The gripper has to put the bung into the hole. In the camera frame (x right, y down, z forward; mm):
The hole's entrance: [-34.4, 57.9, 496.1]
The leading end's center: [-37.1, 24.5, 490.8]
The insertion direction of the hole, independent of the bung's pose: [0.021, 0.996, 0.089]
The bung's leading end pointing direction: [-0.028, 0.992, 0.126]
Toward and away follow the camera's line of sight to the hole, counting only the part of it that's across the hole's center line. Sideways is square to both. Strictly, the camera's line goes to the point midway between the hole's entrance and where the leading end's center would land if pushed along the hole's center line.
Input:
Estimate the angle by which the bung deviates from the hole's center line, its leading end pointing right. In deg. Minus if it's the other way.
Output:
-3
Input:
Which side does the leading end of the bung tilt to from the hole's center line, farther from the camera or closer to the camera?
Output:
farther
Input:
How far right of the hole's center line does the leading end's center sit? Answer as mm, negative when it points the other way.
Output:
-2.1
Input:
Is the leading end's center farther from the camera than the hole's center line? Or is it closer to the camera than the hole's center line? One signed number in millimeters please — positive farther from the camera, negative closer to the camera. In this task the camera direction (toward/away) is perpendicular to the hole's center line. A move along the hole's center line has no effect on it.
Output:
-2.2
